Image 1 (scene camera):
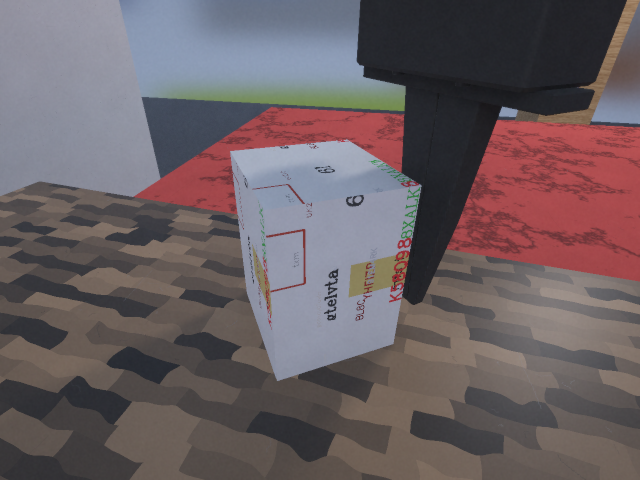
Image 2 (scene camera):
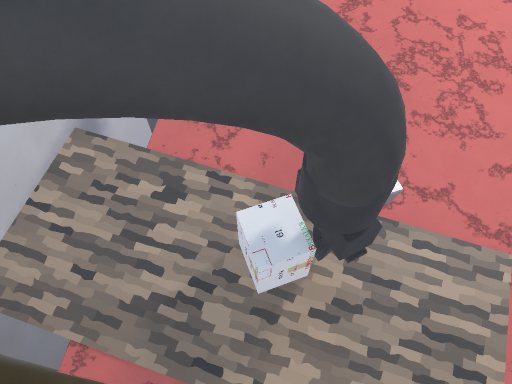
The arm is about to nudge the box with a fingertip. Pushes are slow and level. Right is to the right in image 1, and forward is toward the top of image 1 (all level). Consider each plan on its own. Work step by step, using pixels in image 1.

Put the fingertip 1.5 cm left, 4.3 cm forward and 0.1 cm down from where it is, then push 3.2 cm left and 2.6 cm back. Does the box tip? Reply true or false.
Center of mass: [314, 251]
Path: [373, 257] to [326, 281]
The push is 1.4 cm up, and the edge of the base is 3.8 cm past the center of mass.
Tipping takes table friction over about 2.7, and most tables have less.
Answer: false

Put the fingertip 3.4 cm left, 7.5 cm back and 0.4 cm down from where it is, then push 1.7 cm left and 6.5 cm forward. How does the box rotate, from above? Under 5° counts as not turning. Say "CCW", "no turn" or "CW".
Center of mass: [314, 251]
Path: [364, 436] to [319, 317]
The line of the push goes through the center of mass.
That leaves almost no lever to turn it.
Answer: no turn
